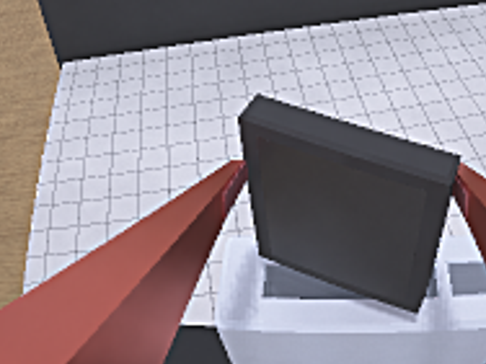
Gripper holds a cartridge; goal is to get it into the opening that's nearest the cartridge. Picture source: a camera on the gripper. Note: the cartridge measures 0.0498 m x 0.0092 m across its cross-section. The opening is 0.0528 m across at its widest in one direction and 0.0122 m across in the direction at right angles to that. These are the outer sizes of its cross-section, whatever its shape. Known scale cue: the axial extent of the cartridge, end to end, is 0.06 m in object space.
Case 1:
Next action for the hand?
Twist the cartridge 23 degrees anticlockwise, as seen from its tail end. Move the cartridge 2.5 mm to the right and 2.2 mm further from the camera. Then push it straight in.

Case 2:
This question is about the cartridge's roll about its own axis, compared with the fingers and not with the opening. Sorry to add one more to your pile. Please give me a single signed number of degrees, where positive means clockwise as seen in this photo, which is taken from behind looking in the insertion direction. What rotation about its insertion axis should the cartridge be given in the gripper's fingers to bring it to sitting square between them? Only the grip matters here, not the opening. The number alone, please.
-23

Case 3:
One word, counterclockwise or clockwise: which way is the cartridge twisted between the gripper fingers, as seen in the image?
clockwise
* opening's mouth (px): (350, 281)
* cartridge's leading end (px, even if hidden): (342, 275)
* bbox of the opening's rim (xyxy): [262, 263, 438, 296]
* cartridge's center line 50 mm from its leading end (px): (345, 163)
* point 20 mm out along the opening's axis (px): (350, 245)
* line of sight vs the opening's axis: 30 degrees
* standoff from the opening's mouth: 7.2 mm
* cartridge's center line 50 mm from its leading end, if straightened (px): (341, 163)
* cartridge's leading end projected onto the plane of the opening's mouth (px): (342, 287)
